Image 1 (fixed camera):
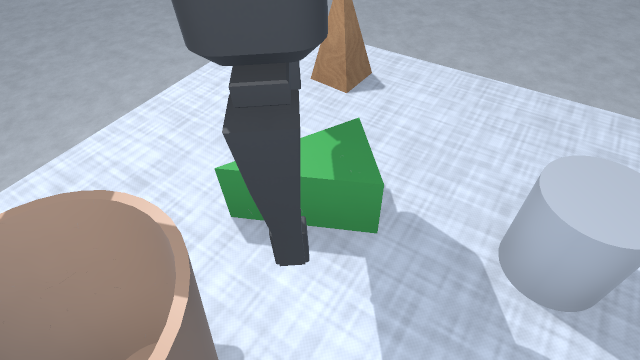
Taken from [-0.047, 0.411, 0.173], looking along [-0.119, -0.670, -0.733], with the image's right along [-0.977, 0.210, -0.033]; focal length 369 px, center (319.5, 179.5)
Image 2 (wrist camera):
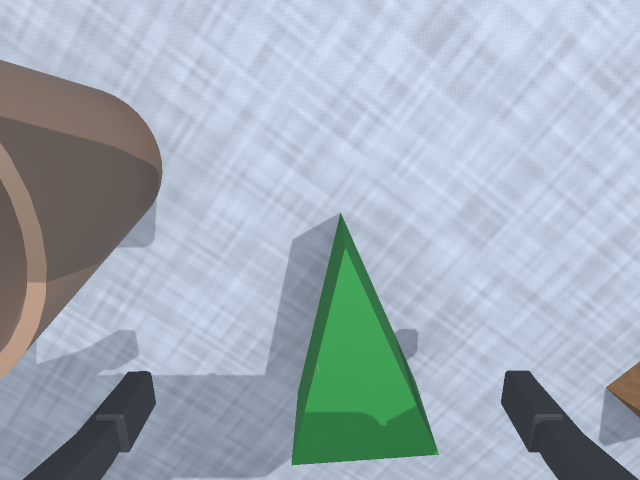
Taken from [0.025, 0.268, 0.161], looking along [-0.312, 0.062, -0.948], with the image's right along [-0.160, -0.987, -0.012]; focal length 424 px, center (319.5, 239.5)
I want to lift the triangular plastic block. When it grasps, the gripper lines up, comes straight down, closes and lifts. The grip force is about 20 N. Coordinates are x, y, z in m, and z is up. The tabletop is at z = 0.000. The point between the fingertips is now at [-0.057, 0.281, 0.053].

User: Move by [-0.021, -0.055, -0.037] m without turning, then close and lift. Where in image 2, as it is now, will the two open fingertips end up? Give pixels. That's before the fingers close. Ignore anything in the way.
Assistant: [339, 352] and [608, 351]

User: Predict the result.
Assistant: A finger hits the triangular plastic block on the way in.
